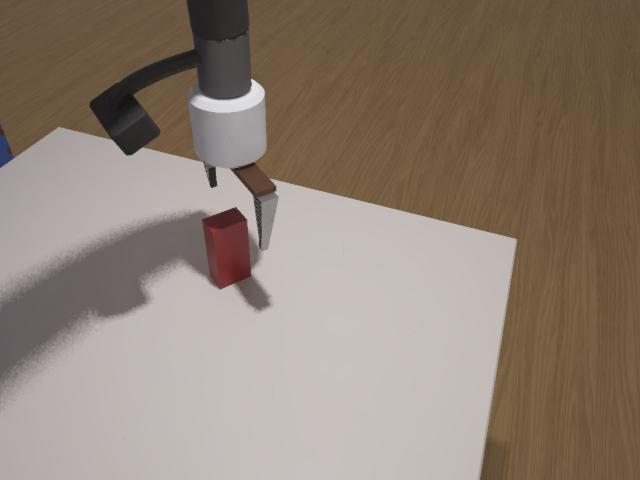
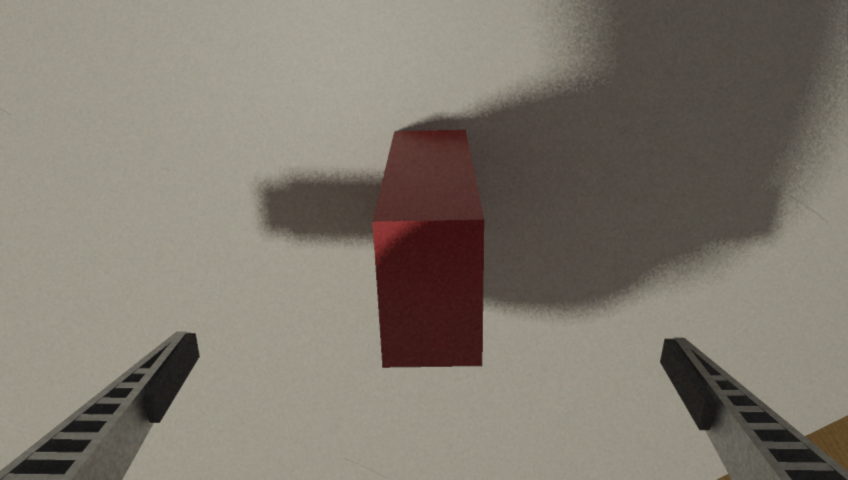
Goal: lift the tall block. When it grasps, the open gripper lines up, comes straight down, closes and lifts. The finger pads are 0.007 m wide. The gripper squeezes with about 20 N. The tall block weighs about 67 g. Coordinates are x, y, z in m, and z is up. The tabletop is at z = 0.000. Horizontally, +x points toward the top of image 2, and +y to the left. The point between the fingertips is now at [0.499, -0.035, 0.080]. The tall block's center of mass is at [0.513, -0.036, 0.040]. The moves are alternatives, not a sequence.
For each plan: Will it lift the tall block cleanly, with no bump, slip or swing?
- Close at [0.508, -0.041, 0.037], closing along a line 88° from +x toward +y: Yes
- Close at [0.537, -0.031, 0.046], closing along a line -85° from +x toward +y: No
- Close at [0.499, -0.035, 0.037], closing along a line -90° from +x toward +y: Yes
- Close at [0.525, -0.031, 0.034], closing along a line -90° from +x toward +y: Yes
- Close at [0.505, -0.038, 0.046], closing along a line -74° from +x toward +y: Yes
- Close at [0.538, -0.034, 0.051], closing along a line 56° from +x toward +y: No
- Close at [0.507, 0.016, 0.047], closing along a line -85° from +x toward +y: No
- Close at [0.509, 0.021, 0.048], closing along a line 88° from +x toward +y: No
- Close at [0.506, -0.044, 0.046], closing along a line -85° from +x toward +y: Yes
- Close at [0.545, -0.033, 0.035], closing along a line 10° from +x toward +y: Yes
